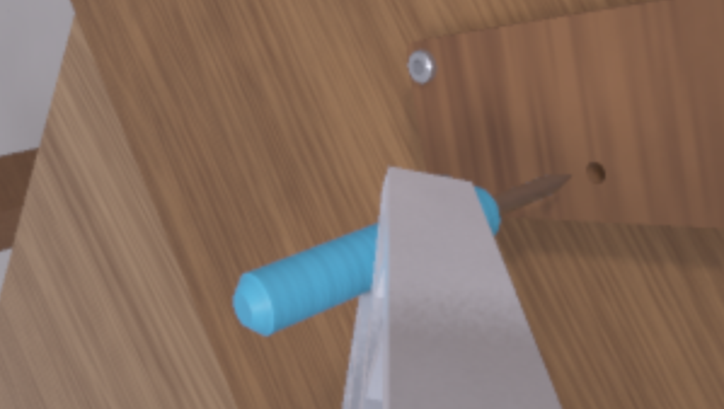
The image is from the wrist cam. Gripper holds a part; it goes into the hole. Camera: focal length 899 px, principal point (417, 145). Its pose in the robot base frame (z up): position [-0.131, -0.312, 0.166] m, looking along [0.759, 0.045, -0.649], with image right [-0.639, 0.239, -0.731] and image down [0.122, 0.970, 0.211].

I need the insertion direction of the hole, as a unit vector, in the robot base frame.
[0.00, 0.00, -1.00]
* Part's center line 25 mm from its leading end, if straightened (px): (471, 212)

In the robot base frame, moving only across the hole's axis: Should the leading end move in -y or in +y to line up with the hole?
+y

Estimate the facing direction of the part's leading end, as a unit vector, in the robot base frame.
[-0.05, -0.03, -1.00]
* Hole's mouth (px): (595, 173)
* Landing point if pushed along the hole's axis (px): (596, 166)
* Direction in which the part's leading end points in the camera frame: [0.75, -0.25, 0.61]
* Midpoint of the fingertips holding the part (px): (417, 220)

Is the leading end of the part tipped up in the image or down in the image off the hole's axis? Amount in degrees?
Up, 1°

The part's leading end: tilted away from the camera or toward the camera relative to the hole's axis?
Toward

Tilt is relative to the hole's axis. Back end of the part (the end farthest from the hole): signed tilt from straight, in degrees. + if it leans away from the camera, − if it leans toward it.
3°
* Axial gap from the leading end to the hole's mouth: 7 mm
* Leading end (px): (570, 175)
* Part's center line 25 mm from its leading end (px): (467, 217)
